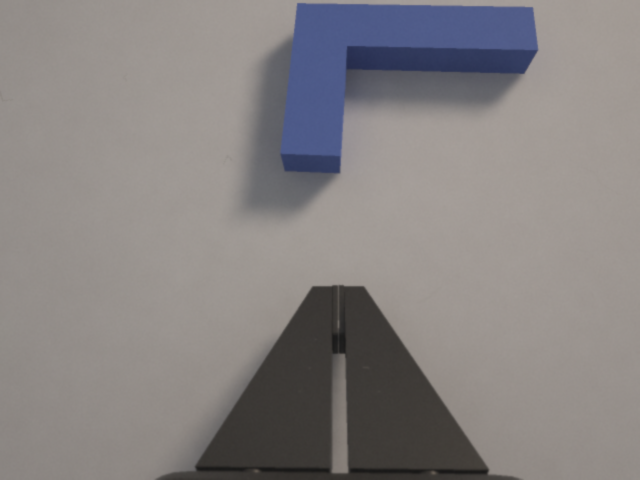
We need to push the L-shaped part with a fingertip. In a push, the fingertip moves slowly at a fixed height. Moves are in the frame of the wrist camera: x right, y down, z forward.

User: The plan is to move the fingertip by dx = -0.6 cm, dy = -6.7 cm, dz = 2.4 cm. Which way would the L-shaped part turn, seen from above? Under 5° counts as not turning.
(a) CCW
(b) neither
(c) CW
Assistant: c

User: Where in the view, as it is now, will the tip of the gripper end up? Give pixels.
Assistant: (320, 125)

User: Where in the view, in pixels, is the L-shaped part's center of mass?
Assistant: (379, 61)

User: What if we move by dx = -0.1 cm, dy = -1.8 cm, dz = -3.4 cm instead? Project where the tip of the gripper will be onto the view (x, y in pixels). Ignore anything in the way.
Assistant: (339, 244)

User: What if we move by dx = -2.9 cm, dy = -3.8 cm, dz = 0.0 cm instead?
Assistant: (257, 188)

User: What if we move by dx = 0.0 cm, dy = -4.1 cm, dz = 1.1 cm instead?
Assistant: (337, 184)

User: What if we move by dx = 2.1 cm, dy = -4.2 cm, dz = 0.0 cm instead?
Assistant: (396, 177)
